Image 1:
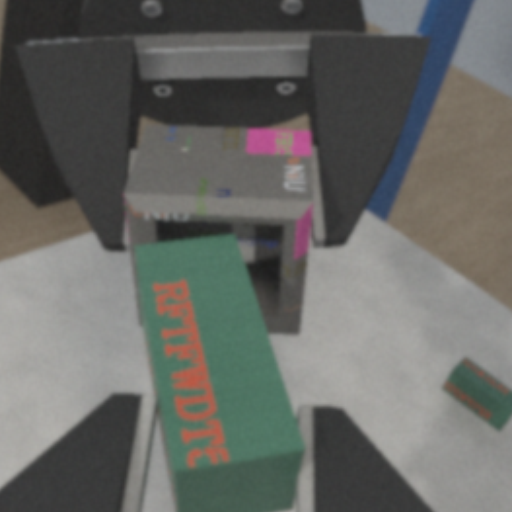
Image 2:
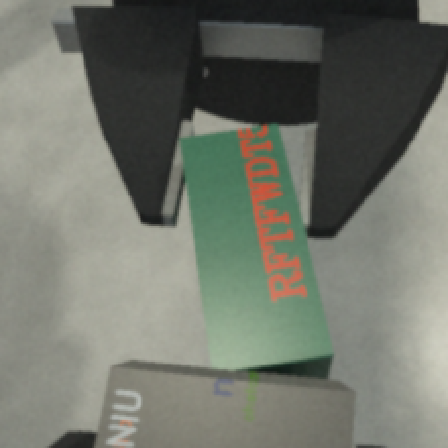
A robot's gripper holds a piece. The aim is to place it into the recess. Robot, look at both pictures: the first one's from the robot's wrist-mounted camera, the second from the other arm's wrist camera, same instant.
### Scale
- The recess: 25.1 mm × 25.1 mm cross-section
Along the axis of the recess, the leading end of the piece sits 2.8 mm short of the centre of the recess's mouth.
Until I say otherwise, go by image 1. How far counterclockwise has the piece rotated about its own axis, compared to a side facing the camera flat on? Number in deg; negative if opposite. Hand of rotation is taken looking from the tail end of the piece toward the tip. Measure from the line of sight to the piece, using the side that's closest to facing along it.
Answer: -9

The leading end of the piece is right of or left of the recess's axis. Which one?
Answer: left
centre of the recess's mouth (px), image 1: [219, 270]
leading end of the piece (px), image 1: [185, 275]
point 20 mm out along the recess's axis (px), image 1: [211, 343]
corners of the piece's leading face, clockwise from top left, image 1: [134, 244], [234, 233], [231, 304], [140, 315]
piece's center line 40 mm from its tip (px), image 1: [225, 442]
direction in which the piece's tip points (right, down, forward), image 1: [-0.23, -0.64, 0.74]
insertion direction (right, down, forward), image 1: [0.03, -0.63, 0.77]
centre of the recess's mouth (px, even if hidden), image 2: [233, 399]
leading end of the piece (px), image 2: [274, 387]
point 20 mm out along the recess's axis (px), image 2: [246, 295]
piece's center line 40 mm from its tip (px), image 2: [238, 198]
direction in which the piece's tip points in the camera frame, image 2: [0.15, 0.86, -0.50]
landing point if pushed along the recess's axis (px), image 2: [272, 402]
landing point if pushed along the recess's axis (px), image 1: [187, 266]
